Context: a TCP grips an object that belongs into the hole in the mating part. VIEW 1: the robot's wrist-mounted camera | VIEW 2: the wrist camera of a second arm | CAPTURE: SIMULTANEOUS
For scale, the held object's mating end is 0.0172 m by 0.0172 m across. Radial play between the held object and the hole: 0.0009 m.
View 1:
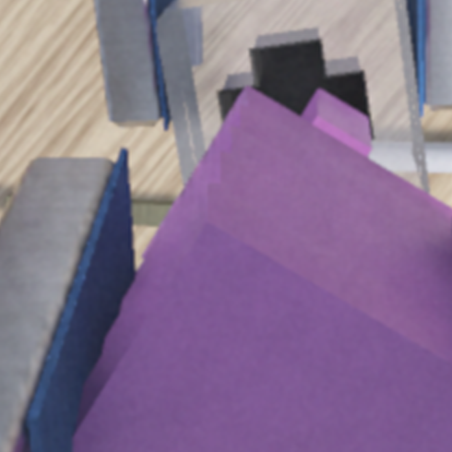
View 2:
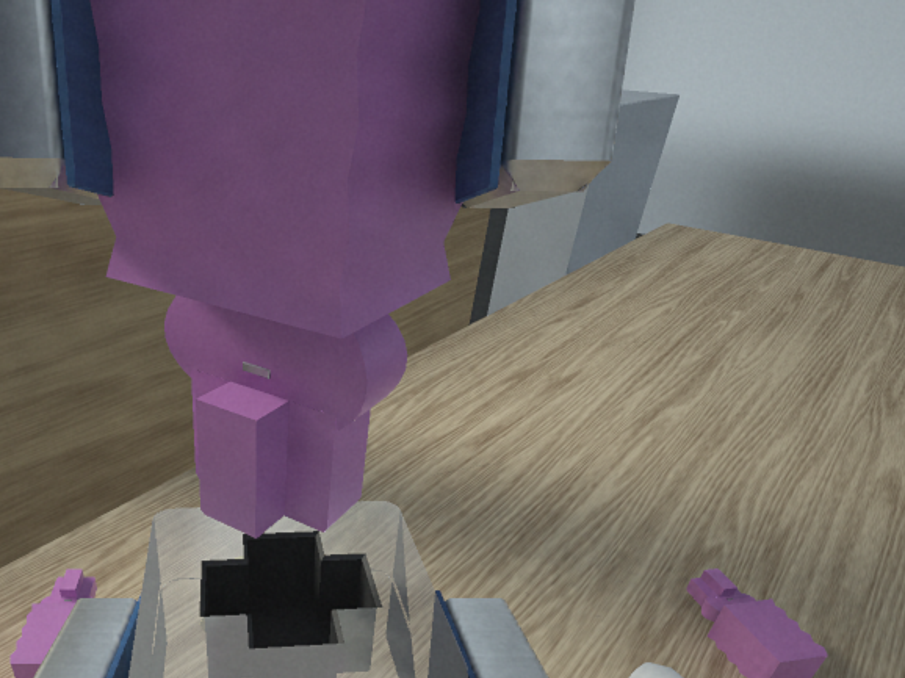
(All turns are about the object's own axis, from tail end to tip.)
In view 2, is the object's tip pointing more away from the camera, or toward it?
away
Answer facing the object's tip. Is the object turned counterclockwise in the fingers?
yes
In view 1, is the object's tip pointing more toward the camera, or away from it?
away
